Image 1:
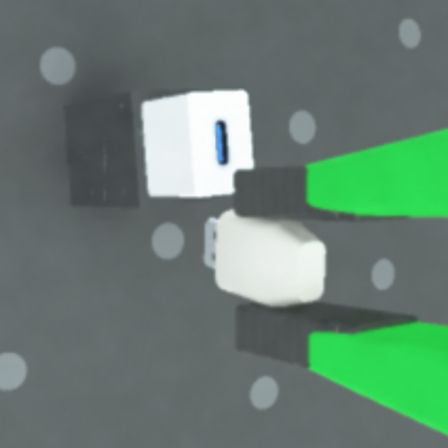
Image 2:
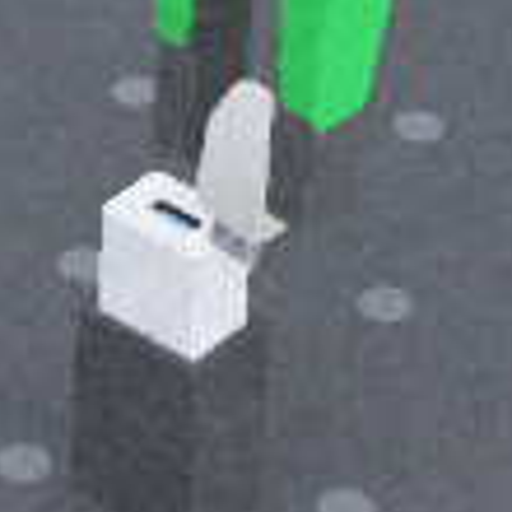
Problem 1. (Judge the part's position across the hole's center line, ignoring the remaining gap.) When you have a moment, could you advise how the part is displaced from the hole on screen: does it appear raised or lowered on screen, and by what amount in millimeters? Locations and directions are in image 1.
Lowered, 17.5 mm

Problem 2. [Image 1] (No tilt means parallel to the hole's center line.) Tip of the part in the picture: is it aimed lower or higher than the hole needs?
higher

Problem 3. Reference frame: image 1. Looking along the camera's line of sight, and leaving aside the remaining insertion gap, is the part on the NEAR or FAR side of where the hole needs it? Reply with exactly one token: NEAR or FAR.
NEAR

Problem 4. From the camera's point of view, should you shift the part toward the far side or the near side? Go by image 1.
The far side

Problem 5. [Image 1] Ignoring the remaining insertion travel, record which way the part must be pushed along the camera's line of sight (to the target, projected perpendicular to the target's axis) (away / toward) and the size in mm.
Away, 6.8 mm

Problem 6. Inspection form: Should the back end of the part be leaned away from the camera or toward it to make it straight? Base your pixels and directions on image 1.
The back end should be leaned 2° toward the camera.

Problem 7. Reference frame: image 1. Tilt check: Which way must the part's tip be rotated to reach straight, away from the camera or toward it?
The tip must be rotated 2° away from the camera.
